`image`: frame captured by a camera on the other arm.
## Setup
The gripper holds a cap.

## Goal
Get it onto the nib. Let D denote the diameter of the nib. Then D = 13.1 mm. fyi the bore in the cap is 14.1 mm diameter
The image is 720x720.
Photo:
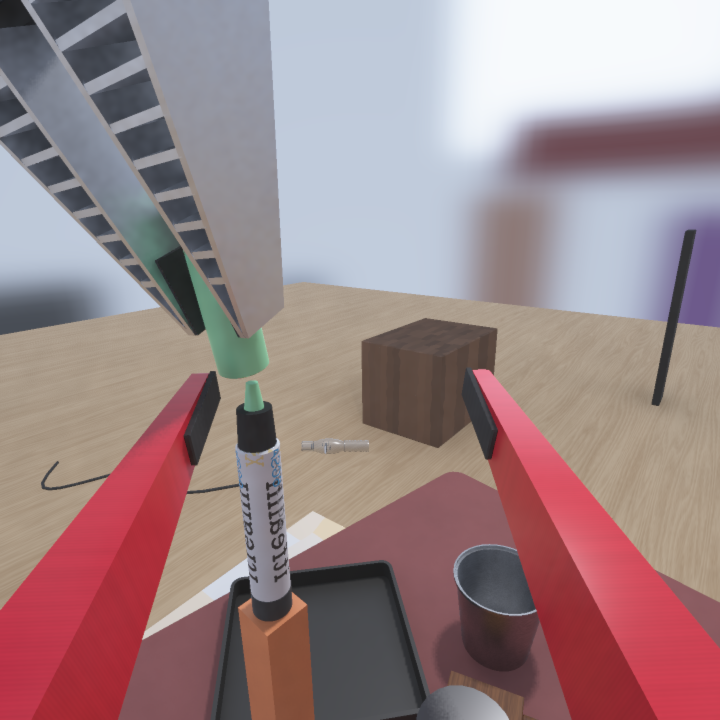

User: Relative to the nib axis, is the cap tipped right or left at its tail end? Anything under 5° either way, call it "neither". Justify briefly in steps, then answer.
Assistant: Leading end at [244, 366]
10 mm back along its center line: [236, 338]
If it were straight, that would be at [241, 336]
The difference has a component of 4.5 px left
At about 3.29 px/mm, that's 4.5 / 3.29 = 1.4 mm
Its tail end leans asin(1.4 / 10) = 8° that way, so its leading end points right
Final answer: left
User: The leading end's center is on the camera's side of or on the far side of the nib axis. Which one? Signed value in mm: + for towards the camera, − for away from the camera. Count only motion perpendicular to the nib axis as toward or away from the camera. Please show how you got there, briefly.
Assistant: Leading end at [244, 366], nib at [251, 382]
Gap along the axis ≈ 5.6 mm
Pushed straight on, it lands at [245, 383]
Its miss has a component of 0.2 px towards the camera
Scale that way ≈ 1.05 px/mm
Offset = 0.2 / 1.05 = 0.2 mm
Final answer: 0.2
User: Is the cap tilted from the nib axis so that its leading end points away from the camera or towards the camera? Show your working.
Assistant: Leading end at [244, 366]
10 mm back along its center line: [236, 338]
If it were straight, that would be at [241, 336]
The difference has a component of 0.9 px towards the camera
At about 0.8 px/mm, that's 0.9 / 0.8 = 1.1 mm
Its tail end leans asin(1.1 / 10) = 6° that way, so its leading end points away from the camera
Final answer: away
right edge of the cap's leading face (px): [269, 361]
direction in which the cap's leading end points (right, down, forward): [0.12, 0.89, 0.44]
